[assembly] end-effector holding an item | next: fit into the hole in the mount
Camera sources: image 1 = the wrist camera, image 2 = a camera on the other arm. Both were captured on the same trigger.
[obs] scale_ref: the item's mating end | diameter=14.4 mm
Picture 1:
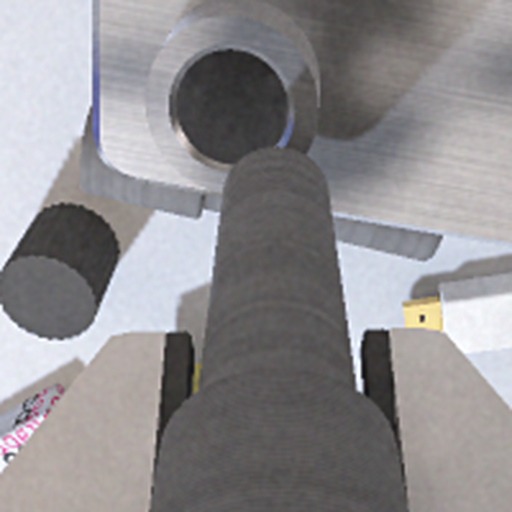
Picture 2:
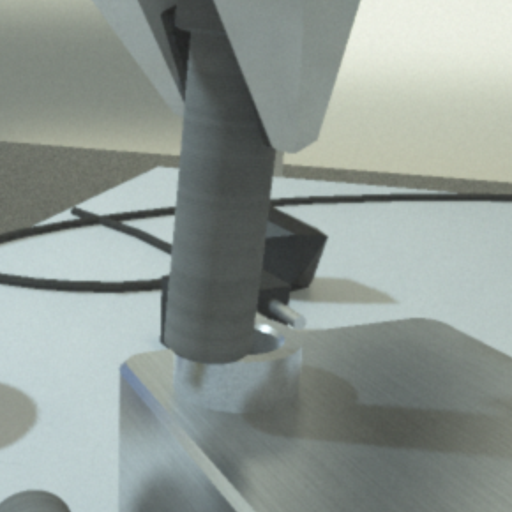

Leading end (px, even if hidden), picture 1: (275, 197)
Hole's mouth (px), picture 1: (231, 112)
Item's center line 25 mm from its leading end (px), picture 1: (276, 294)
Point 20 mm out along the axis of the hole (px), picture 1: (213, 180)
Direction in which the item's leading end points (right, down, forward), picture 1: [0.02, -0.65, 0.76]
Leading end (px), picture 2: (207, 347)
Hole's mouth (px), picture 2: (238, 337)
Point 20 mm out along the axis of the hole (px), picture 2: (243, 227)
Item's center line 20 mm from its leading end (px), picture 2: (219, 231)
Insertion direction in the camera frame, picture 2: [-0.01, 0.96, 0.29]
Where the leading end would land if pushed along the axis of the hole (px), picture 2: (206, 359)
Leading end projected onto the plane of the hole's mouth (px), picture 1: (276, 190)
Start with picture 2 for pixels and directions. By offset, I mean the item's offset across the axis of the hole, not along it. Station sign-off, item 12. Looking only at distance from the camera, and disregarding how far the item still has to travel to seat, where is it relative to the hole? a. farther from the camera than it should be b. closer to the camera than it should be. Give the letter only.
b
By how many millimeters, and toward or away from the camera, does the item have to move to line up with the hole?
11 mm away from the camera.
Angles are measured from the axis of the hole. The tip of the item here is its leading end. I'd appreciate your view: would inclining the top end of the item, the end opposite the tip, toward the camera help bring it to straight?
No
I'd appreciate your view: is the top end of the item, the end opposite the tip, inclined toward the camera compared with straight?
Yes
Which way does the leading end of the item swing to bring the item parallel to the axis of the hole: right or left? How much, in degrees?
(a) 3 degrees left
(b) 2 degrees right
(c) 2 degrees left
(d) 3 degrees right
d
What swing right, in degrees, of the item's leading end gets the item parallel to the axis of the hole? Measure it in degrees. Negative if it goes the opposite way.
3
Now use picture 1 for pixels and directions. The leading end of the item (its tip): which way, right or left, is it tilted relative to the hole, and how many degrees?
Left, 3°
